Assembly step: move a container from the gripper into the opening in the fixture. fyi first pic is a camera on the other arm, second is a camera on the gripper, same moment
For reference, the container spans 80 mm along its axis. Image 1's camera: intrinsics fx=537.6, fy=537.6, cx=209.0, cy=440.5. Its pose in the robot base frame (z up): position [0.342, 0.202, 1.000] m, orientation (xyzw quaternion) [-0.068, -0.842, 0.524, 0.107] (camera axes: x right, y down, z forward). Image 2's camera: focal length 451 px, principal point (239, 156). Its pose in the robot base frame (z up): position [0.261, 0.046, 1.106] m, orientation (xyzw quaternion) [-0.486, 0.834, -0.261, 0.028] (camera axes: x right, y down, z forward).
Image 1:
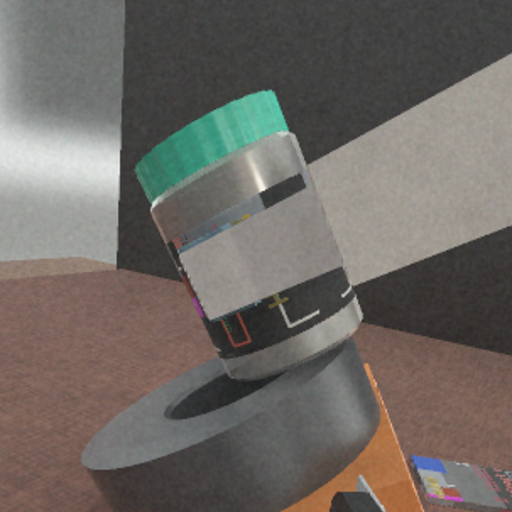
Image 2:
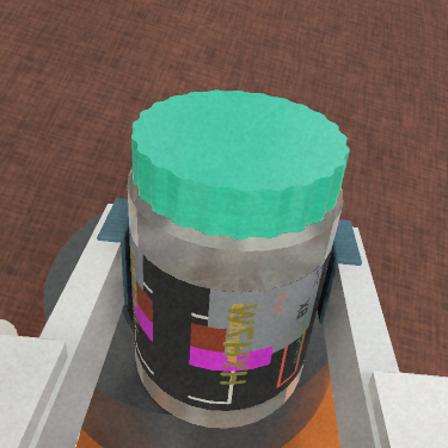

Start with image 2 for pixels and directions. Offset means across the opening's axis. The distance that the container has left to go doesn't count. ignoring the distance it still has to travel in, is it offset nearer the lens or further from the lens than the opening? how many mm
nearer the lens, 26.6 mm
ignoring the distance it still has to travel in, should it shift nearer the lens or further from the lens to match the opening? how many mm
further from the lens, 26.6 mm
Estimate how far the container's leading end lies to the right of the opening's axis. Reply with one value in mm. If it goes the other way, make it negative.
+7.7
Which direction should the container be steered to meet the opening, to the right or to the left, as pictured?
It should be steered to the left.
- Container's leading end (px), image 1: (294, 349)
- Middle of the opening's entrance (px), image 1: (231, 381)
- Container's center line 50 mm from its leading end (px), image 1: (240, 222)
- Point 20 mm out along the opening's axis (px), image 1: (210, 335)
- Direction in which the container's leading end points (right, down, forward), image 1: [0.43, 0.85, 0.31]
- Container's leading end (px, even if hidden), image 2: (220, 347)
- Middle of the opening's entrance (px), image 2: (202, 289)
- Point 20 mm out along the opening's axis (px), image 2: (205, 250)
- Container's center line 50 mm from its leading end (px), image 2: (231, 229)
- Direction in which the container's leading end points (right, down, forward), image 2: [-0.09, 0.86, 0.50]
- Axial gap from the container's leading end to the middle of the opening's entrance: 2.0 mm
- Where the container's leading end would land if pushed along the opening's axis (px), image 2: (219, 351)
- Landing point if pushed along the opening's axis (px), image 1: (296, 353)
